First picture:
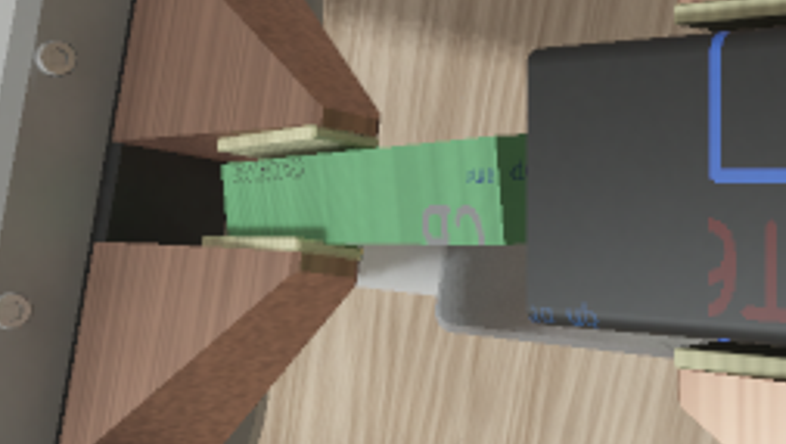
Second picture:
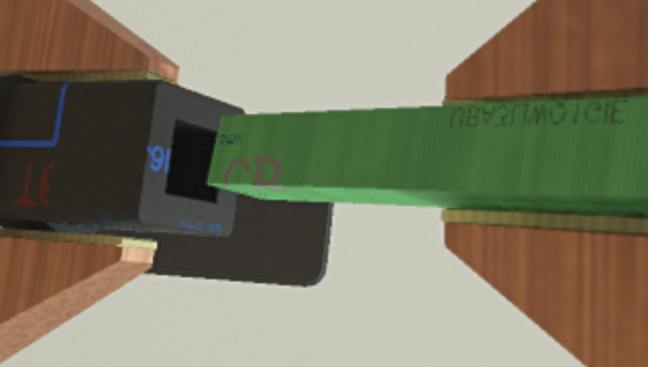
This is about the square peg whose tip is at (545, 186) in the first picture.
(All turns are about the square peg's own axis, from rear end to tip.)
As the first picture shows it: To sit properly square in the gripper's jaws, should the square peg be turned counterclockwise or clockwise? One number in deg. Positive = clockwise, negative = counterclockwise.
+14
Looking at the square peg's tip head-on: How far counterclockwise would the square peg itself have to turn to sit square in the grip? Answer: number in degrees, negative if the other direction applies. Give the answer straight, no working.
-14
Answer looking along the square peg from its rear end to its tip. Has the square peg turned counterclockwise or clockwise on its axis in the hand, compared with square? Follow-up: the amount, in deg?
Clockwise, 14°
